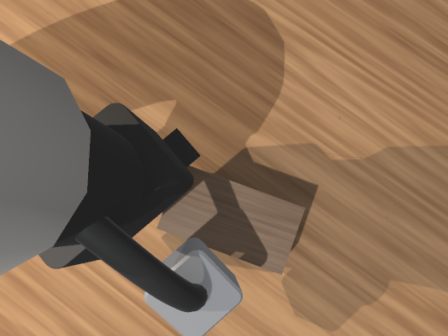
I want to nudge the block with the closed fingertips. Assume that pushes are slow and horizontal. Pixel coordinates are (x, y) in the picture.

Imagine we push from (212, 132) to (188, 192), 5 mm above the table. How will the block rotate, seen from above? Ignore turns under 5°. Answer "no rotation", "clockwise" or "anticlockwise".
anticlockwise

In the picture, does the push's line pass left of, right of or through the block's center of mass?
Left of it

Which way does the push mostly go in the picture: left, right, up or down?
down
